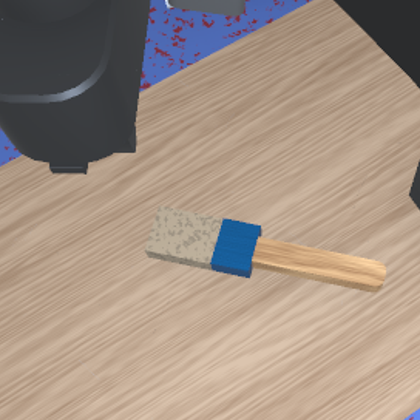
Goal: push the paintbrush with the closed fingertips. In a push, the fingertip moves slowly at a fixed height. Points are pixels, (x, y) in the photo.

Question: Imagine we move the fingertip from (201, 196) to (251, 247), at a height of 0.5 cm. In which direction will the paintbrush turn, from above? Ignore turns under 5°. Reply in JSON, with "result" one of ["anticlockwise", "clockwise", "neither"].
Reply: {"result": "anticlockwise"}
